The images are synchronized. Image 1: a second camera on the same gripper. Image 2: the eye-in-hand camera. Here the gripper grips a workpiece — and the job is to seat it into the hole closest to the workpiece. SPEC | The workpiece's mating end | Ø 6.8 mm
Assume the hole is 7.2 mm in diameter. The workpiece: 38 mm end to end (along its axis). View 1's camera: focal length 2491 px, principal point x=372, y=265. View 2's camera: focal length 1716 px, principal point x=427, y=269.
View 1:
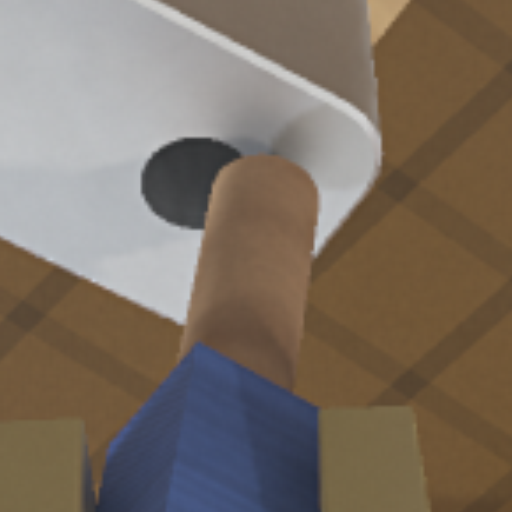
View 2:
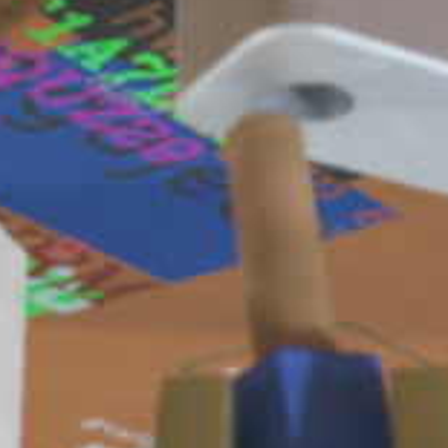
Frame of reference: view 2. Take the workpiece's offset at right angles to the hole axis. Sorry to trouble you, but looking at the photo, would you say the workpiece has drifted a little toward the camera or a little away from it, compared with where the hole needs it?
away
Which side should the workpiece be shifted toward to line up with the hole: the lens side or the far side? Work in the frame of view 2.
the lens side
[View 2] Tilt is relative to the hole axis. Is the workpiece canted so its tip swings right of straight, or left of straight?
Left
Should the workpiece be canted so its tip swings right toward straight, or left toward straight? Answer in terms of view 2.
Right
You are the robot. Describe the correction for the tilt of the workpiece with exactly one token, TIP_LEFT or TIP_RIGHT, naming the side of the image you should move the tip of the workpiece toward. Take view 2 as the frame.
TIP_RIGHT
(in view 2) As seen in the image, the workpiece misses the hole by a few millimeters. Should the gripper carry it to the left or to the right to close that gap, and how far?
To the right, 4.3 mm
